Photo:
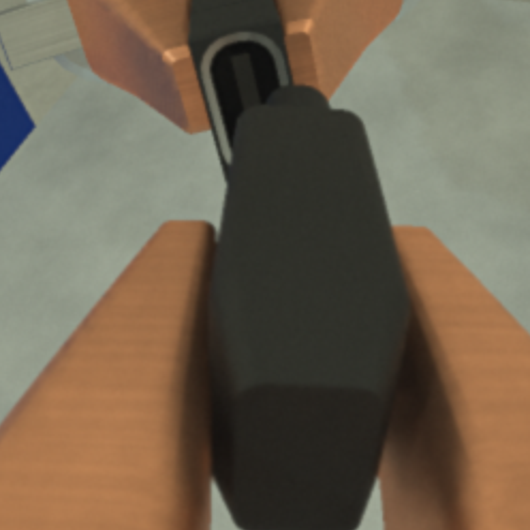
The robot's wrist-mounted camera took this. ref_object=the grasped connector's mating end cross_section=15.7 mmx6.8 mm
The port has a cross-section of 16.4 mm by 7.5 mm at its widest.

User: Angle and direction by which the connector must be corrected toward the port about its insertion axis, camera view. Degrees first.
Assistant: 14° counterclockwise
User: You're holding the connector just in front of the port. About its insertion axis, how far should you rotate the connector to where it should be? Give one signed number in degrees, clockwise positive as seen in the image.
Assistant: -14°
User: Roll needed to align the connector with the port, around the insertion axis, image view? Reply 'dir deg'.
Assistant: ccw 14
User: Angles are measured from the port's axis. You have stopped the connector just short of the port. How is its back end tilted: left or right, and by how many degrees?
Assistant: Left, 5°
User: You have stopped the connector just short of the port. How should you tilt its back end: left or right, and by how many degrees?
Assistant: Right, 5°
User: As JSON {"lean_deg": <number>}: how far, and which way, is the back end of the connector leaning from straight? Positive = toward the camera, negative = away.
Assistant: {"lean_deg": 3}
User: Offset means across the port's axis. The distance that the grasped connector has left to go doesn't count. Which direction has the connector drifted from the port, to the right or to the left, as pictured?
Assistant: It has drifted to the right.
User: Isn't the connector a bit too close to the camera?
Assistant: No
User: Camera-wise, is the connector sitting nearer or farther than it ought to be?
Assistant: farther
